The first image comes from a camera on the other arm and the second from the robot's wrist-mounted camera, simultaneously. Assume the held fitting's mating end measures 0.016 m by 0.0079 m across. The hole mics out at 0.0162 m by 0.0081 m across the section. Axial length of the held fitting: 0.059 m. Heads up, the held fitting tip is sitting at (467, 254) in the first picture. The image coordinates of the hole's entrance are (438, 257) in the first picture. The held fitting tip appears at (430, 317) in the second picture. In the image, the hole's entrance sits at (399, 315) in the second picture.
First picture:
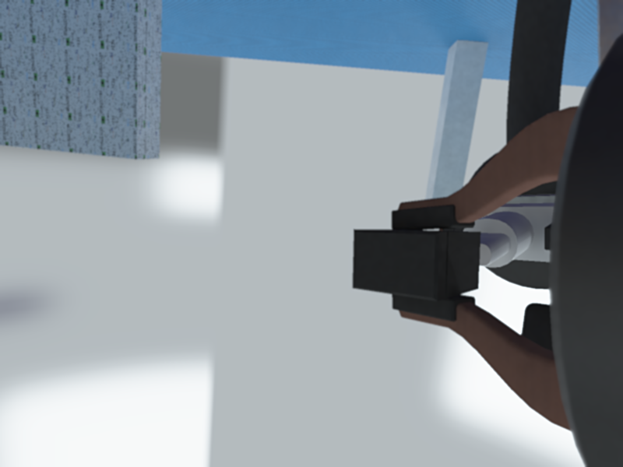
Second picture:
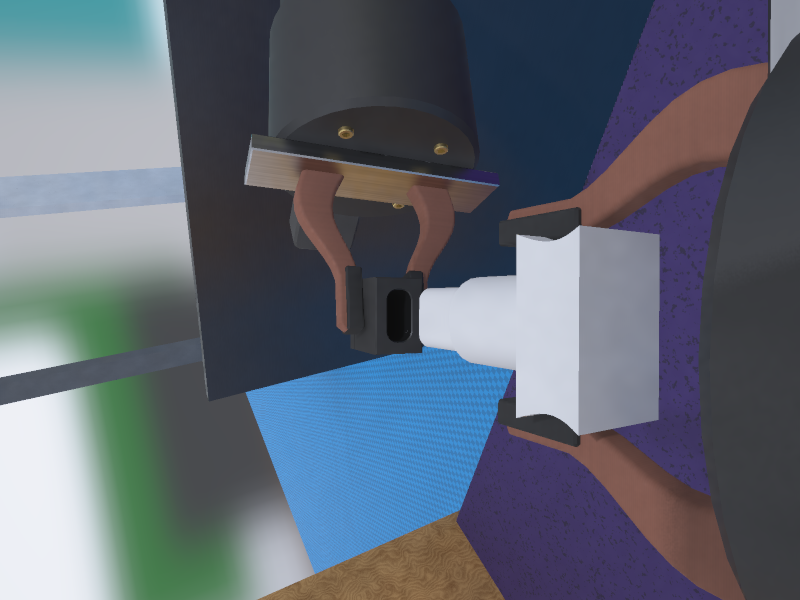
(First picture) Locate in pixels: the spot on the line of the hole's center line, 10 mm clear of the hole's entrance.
(452, 255)
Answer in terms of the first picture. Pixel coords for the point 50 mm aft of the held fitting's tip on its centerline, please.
(510, 231)
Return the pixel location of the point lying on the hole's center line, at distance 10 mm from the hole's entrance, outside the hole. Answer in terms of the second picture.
(412, 316)
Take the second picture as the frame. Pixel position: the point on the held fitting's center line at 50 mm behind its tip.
(579, 326)
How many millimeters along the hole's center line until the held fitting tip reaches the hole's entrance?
22 mm
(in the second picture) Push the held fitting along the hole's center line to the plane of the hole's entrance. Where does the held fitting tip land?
(399, 315)
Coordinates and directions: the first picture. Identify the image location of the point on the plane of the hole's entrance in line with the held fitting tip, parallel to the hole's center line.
(438, 257)
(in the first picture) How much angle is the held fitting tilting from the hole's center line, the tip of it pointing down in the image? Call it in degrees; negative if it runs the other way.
9
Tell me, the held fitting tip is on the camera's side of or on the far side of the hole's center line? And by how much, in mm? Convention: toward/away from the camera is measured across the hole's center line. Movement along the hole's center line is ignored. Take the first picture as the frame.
0 mm
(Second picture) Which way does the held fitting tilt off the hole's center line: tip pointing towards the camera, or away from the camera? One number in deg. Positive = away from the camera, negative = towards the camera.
-9
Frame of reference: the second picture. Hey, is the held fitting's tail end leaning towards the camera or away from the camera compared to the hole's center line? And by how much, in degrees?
Away, 9°
